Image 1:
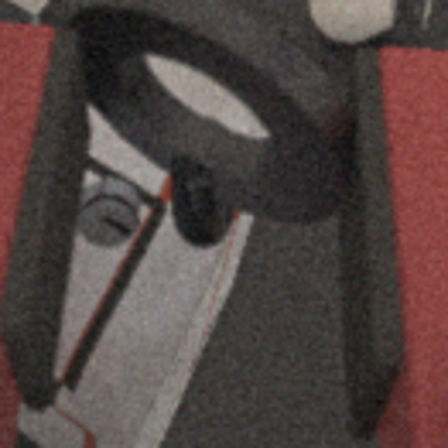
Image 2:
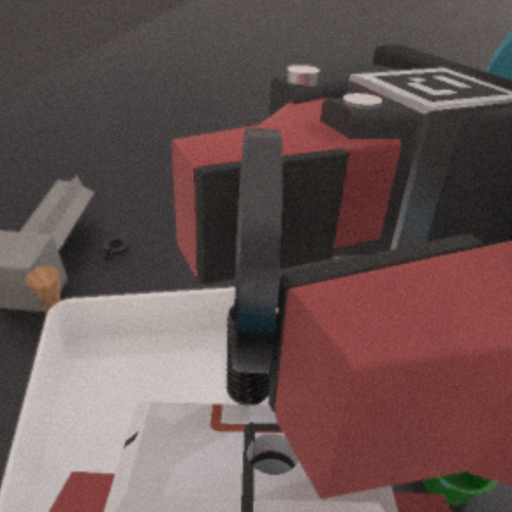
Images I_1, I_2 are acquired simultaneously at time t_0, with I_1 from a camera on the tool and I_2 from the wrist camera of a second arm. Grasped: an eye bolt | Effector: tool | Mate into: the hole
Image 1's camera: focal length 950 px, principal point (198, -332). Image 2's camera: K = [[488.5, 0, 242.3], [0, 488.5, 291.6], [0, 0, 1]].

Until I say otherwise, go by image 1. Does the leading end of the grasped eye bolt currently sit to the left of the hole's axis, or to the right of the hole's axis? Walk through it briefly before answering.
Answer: Leading end at (202, 216), hole at (108, 212)
Gap along the axis ≈ 2.2 mm
Pushed straight in, it lands at (200, 227)
Its miss has a component of 92.7 px to the right
Scale that way ≈ 12.46 px/mm
Offset = 92.7 / 12.46 = 7.4 mm
So: right

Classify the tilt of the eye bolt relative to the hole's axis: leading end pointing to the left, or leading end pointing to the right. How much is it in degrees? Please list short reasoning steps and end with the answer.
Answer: Leading end at (202, 216)
20 mm back along its center line: (204, 83)
If it were straight, that would be at (234, 88)
The difference has a component of 29.8 px to the left
At about 15.24 px/mm, that's 29.8 / 15.24 = 2.0 mm
Its rear end leans asin(2.0 / 20) = 6° that way, so its leading end points to the right
So: right, 6°
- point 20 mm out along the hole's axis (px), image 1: (120, 87)
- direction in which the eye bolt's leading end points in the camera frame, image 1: [0.00, 0.79, 0.61]
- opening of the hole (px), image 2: (273, 453)
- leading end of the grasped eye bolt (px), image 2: (248, 389)
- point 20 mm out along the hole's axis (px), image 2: (282, 284)
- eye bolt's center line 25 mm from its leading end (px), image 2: (259, 180)
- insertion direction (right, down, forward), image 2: [0.00, 0.85, 0.52]
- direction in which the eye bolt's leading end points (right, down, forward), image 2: [-0.03, 0.80, 0.60]
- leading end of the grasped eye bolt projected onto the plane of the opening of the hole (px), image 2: (247, 403)

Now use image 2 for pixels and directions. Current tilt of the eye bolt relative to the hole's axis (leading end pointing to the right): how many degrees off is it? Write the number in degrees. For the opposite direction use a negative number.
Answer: -2

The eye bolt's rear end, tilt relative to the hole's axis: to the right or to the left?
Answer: right
